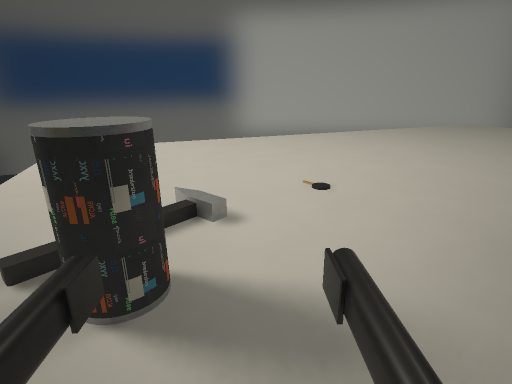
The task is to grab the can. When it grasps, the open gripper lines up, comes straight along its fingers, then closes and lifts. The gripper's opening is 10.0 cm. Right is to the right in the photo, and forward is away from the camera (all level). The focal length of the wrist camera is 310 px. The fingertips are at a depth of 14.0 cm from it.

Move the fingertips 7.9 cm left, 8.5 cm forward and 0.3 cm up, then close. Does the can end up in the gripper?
Yes

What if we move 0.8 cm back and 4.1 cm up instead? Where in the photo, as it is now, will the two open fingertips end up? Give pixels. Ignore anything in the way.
[73, 193] and [333, 187]

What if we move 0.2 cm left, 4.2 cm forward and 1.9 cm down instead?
[136, 261] and [303, 256]
